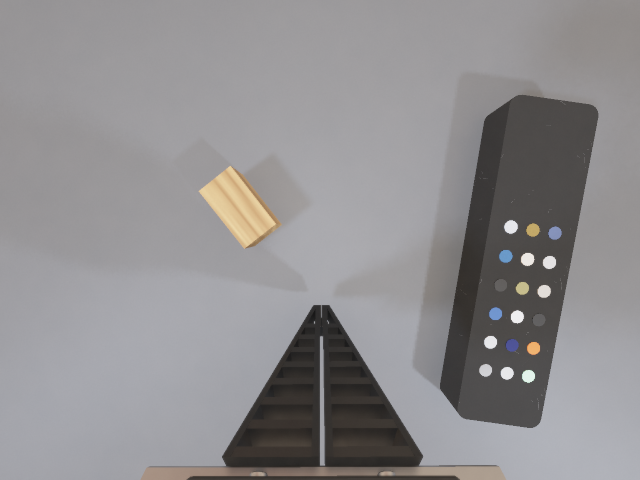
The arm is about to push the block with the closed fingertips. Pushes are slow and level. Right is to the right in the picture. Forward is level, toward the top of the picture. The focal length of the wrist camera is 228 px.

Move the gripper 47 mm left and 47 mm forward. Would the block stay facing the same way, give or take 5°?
No.
